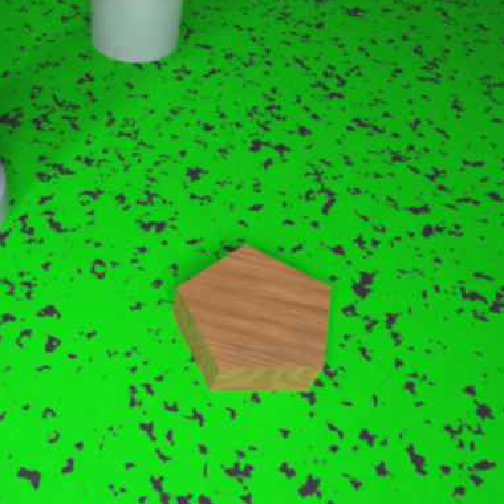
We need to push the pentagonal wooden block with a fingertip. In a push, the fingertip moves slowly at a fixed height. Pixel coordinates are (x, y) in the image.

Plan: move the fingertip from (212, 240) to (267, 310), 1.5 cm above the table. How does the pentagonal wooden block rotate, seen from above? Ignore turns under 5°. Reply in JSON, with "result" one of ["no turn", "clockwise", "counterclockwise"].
{"result": "clockwise"}
